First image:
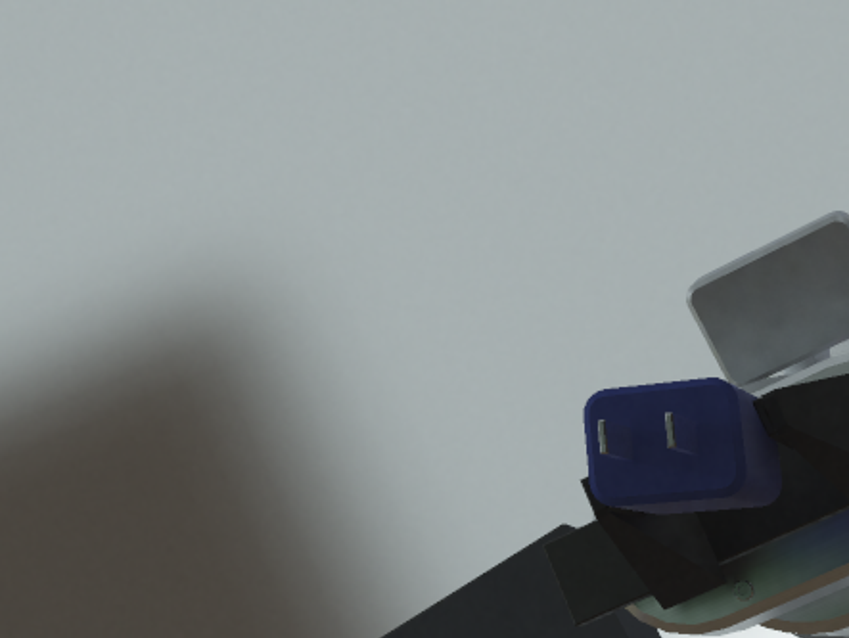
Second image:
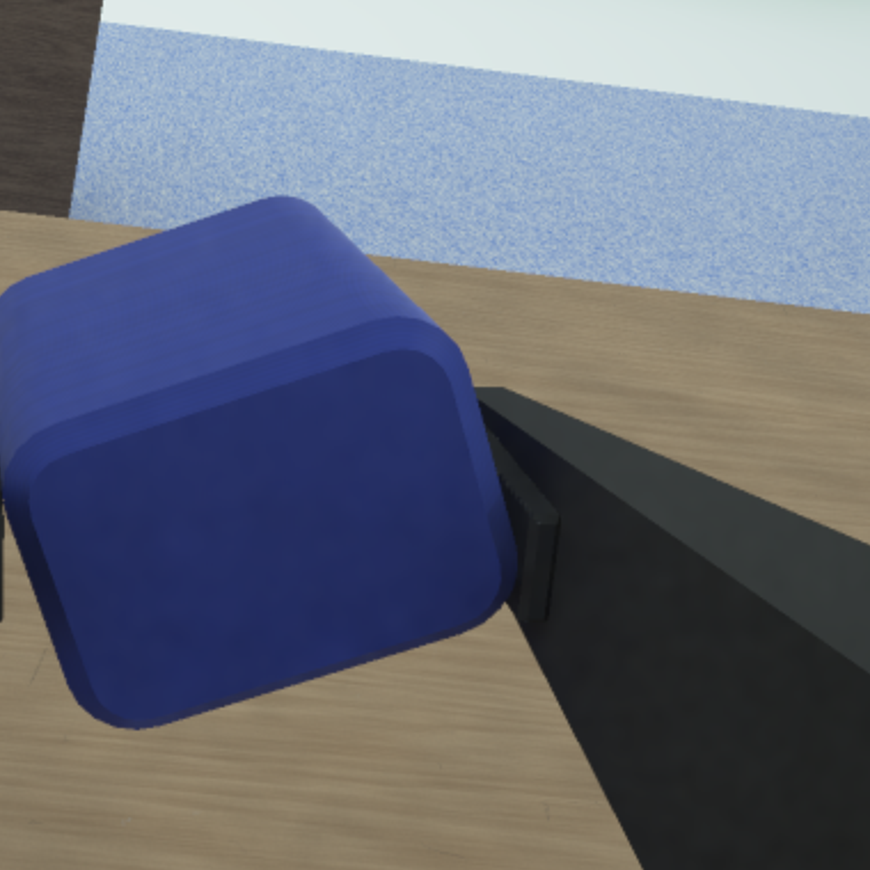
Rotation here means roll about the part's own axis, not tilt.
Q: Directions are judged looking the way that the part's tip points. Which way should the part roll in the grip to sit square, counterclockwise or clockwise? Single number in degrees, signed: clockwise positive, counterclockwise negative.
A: +19
